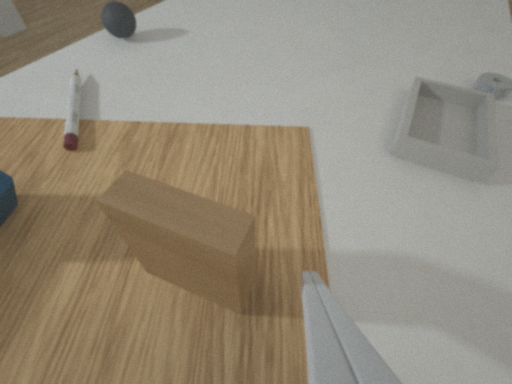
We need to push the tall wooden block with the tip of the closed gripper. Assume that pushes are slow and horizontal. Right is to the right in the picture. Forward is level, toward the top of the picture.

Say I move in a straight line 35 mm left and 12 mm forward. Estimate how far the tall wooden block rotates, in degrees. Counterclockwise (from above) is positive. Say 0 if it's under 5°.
0
